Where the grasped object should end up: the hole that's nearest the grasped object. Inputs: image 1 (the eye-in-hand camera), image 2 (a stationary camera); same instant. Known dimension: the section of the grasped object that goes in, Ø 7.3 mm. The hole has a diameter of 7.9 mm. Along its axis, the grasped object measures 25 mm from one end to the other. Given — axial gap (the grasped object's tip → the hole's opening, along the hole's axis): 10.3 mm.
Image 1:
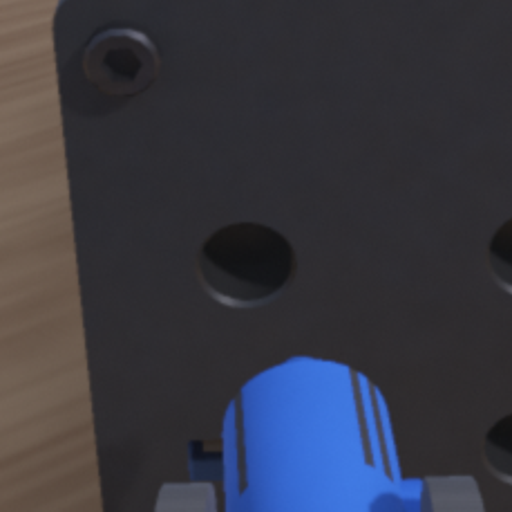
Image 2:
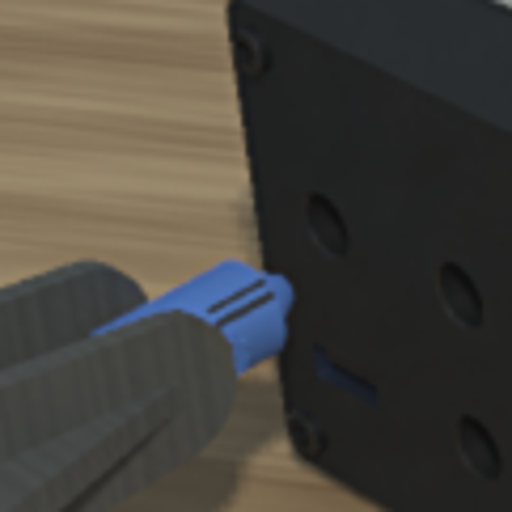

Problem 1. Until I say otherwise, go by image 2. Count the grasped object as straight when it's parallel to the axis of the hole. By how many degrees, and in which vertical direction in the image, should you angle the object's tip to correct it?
2.0° down
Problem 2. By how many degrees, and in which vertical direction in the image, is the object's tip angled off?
2.0° up
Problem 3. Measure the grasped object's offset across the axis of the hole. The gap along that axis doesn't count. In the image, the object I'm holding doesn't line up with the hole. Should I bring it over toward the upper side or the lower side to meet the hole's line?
upper
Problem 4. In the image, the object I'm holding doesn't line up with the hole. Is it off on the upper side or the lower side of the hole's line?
lower
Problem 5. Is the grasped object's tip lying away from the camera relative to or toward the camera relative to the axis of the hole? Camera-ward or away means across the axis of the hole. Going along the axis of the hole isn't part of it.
toward
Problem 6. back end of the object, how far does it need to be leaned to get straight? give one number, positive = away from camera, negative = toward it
+2.9°
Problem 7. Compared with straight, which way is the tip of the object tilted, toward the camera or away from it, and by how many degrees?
Away from the camera, 2.9°
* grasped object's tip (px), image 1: (299, 376)
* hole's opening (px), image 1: (246, 265)
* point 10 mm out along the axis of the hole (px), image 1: (244, 349)
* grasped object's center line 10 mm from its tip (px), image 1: (312, 479)
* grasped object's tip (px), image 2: (282, 290)
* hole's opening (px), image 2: (325, 225)
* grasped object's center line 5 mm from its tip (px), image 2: (250, 307)
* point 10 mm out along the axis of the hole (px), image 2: (259, 258)
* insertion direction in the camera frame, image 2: [0.72, -0.45, 0.53]
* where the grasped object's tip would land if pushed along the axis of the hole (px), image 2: (350, 256)
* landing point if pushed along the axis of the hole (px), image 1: (296, 288)
